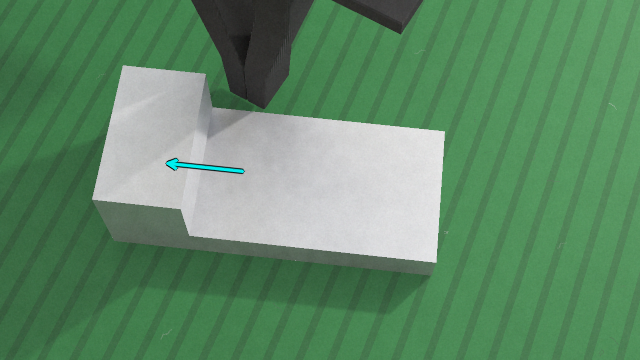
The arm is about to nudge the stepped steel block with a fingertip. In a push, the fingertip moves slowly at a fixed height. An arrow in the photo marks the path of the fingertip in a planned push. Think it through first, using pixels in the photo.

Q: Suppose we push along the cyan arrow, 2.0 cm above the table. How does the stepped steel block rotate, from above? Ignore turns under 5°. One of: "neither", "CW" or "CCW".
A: Center of mass: [243, 175]
Path: [242, 171] to [168, 163]
Looking along the push, its line passes 0.1 cm left of the center of mass.
That leaves almost no lever to turn it.
Answer: neither
